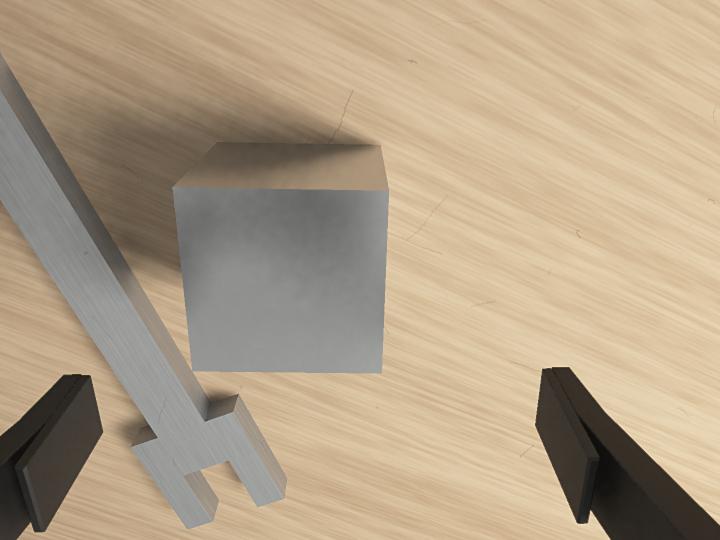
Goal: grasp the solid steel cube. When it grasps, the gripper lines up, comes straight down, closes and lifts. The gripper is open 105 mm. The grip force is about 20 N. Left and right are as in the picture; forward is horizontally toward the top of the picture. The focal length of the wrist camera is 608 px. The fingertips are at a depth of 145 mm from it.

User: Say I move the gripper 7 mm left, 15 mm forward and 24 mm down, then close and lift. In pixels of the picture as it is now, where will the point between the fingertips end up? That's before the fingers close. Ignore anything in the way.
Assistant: [294, 299]

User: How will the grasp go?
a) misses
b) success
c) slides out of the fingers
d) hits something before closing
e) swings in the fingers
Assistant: a
